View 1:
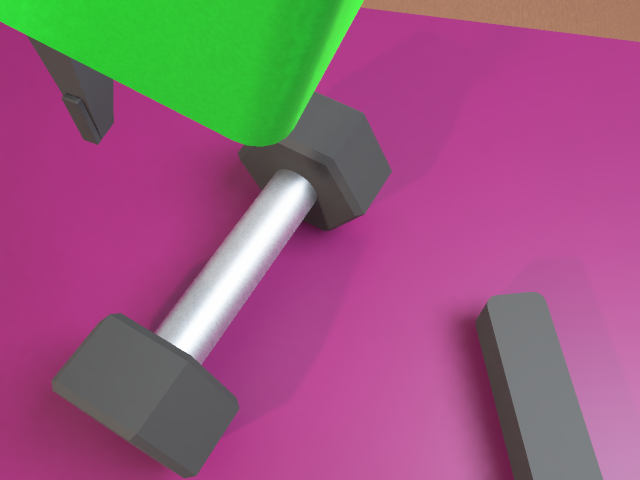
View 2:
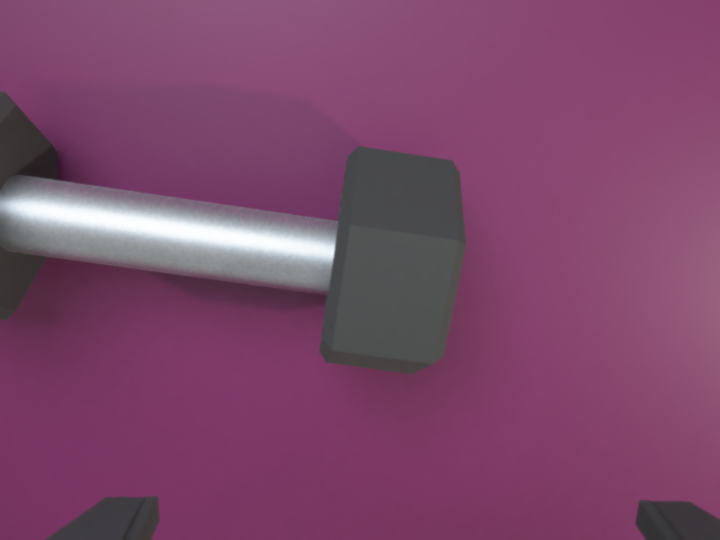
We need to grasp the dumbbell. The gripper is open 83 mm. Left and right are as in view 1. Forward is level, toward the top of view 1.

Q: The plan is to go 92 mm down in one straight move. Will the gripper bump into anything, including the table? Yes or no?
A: No
